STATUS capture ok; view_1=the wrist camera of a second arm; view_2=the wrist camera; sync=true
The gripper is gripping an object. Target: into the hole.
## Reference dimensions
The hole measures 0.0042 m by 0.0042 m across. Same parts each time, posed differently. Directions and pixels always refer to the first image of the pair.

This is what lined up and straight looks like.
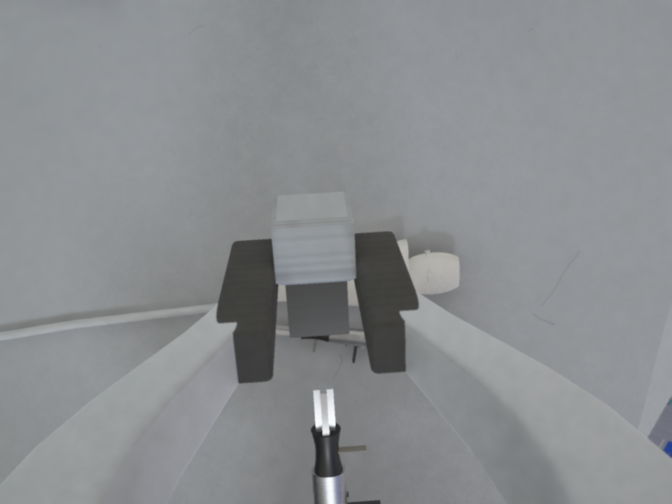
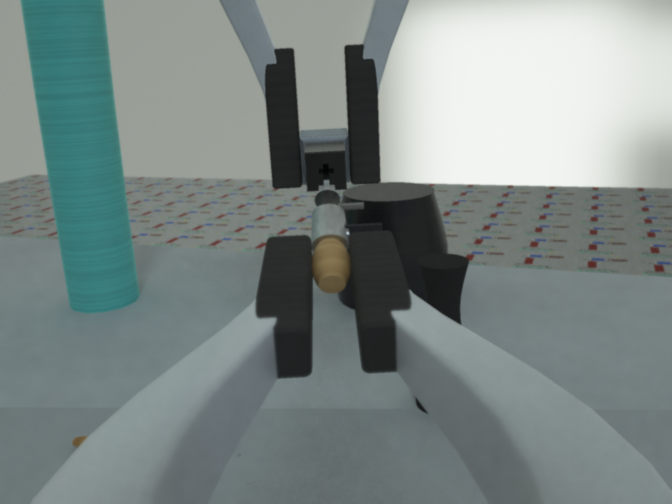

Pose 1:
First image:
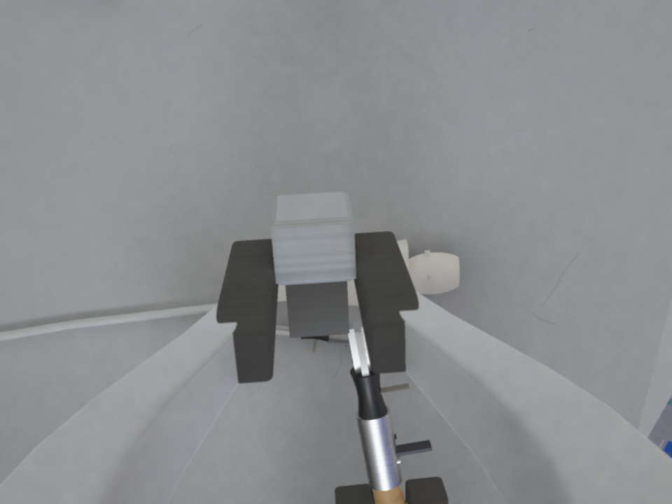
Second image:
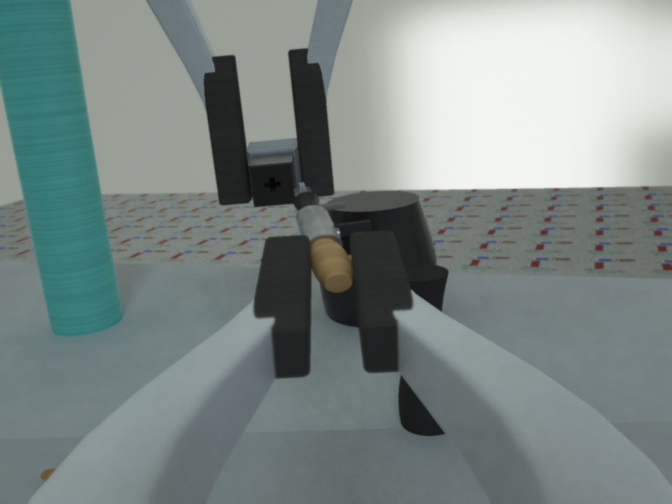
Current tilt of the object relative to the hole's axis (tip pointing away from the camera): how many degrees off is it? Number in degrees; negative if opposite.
-1.1

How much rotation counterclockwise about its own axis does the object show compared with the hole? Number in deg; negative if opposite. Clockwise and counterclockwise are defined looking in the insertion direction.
0.3

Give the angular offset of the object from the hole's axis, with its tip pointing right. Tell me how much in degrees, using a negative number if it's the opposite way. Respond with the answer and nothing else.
-7.0

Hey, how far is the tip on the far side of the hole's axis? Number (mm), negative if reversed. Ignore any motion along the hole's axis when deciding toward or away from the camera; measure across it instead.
1

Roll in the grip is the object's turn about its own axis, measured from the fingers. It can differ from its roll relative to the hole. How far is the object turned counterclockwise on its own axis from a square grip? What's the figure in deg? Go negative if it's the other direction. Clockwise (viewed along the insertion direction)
2.3
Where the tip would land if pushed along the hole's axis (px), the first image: (356, 315)

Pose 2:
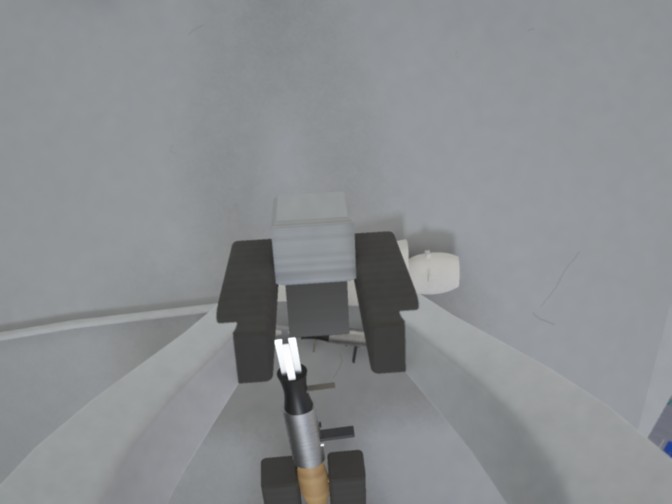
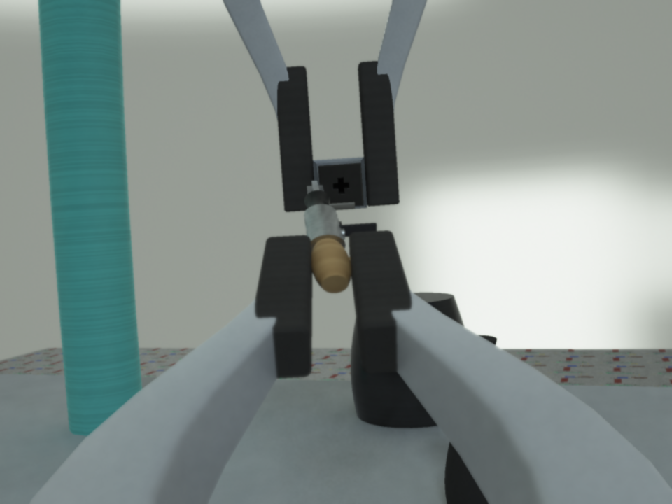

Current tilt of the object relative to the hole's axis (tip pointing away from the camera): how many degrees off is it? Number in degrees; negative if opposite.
-14.3

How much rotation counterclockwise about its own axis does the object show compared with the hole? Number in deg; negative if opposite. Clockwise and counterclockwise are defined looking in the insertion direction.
-1.0

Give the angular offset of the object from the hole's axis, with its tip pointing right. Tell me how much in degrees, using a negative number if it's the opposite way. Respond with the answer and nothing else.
-3.8

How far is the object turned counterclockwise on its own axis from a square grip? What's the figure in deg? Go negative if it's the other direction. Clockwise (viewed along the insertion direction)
-0.5
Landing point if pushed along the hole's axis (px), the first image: (283, 324)

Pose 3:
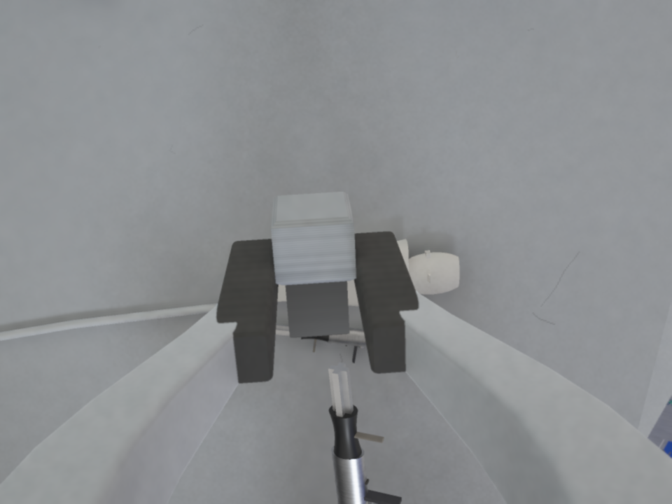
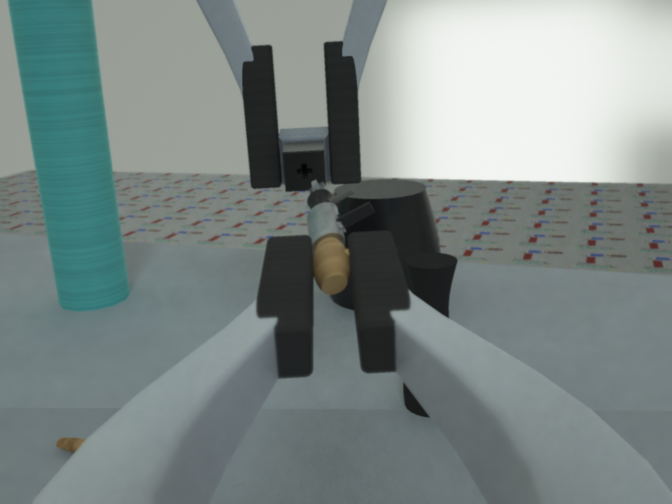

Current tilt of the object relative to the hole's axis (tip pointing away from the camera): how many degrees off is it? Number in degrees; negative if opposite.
0.0

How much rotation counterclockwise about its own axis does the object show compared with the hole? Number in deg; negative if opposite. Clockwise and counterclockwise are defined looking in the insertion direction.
25.4

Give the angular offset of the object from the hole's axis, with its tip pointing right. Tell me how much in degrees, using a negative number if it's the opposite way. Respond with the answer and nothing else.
-2.7

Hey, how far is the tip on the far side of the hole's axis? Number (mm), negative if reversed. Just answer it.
1

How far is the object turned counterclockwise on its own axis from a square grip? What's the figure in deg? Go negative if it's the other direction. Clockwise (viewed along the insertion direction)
25.4
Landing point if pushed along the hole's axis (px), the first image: (336, 317)
